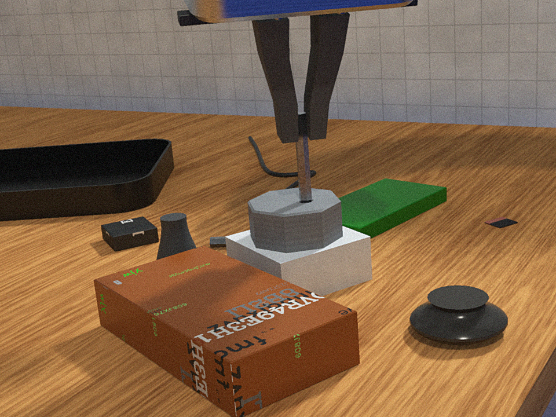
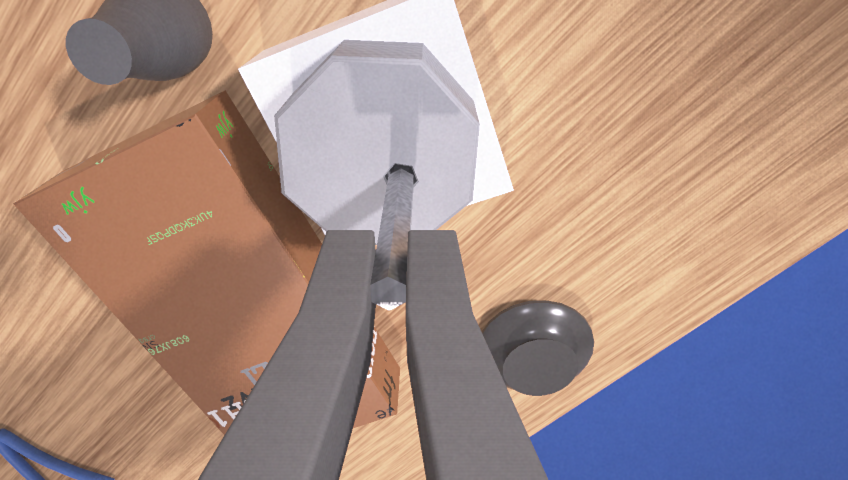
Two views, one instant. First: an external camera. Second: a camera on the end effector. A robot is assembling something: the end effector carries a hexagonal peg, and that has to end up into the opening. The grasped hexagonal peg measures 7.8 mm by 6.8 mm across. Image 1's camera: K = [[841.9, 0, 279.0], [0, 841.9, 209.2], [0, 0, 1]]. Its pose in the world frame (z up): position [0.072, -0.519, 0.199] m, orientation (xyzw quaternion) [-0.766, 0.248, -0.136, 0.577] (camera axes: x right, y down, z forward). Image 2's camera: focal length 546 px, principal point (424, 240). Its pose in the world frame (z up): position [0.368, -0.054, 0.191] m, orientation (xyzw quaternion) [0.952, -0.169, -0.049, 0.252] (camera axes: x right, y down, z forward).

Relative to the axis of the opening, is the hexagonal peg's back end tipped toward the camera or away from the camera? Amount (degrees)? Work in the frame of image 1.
0 degrees
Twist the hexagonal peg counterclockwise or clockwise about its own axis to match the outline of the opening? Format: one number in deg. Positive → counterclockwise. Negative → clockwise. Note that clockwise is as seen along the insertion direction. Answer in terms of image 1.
20
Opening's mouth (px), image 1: (305, 200)
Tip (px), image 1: (305, 199)
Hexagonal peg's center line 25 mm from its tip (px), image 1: (302, 159)
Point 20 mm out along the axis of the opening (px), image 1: (303, 169)
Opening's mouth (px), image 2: (400, 178)
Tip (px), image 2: (401, 181)
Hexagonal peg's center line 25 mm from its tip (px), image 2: (396, 224)
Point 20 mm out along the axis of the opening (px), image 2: (397, 211)
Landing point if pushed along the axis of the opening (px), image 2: (401, 179)
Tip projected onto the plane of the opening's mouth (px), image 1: (305, 200)
